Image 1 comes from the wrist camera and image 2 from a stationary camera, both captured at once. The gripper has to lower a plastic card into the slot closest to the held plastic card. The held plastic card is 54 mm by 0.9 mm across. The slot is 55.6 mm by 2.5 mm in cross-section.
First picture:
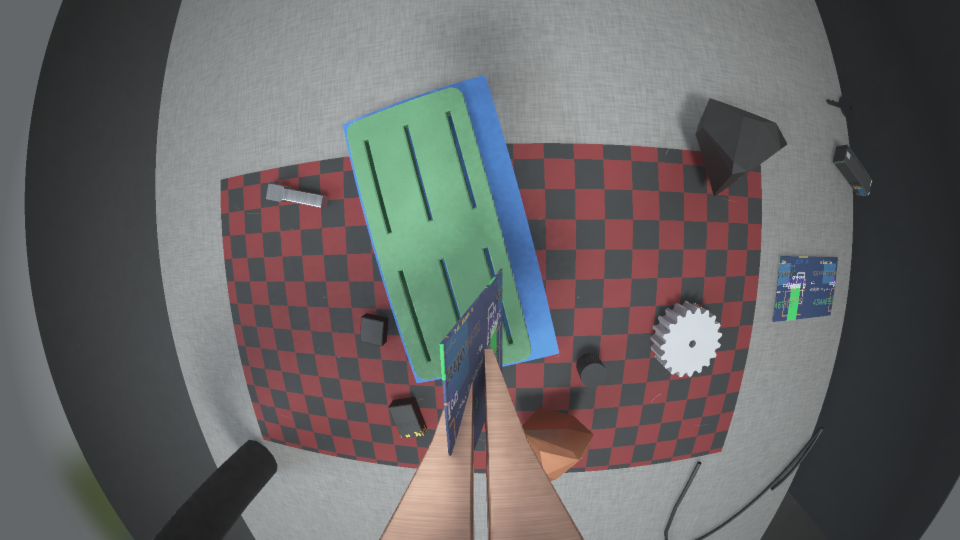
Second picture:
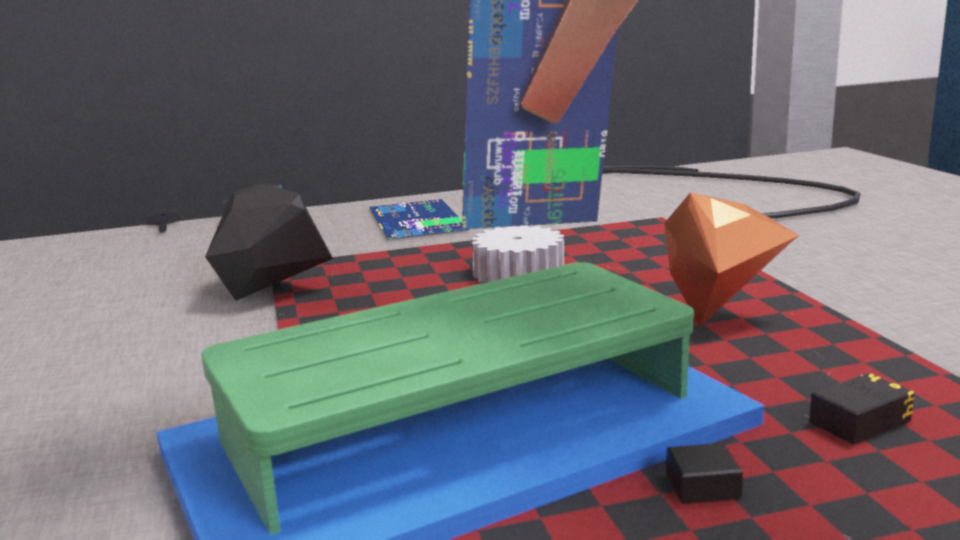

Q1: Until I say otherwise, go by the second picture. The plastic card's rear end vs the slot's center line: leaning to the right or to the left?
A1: right

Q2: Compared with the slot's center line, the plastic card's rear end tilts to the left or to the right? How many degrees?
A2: 5 degrees right

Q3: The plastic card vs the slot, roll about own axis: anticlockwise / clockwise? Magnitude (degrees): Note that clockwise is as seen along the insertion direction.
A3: 15 degrees clockwise

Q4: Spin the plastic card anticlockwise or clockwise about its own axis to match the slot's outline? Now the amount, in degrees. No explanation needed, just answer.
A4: 15 degrees anticlockwise

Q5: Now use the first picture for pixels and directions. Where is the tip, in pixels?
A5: (501,323)

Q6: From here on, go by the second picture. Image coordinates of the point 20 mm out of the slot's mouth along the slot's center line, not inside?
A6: (514,236)

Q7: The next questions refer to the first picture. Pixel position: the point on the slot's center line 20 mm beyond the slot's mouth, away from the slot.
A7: (497,307)

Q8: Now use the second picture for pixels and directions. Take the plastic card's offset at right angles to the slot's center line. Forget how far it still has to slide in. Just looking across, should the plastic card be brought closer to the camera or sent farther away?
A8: closer

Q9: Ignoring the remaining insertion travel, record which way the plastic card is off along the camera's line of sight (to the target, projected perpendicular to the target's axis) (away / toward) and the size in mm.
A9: Away, 4.3 mm

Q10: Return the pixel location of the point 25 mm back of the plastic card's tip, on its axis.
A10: (535,162)

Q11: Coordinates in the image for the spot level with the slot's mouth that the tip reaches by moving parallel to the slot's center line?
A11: (532,281)

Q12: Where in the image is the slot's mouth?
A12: (516,285)

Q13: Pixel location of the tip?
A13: (530,225)

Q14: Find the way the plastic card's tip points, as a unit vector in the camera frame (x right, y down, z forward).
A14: [-0.04, 0.91, 0.42]

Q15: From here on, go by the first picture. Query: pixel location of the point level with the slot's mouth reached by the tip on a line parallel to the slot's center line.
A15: (503,310)

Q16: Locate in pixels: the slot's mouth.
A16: (498,297)

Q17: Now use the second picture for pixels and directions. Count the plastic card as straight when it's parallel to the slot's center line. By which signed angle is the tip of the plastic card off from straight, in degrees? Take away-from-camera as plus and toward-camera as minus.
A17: +6°

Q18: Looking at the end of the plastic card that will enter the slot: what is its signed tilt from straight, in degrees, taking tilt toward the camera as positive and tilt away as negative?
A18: -6°

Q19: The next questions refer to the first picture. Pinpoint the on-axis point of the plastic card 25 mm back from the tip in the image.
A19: (492,344)

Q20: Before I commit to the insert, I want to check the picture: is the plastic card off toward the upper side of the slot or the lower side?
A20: It's off toward the lower side in the picture.

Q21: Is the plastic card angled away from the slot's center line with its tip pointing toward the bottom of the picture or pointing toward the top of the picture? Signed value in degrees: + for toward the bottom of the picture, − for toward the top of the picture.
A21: -3
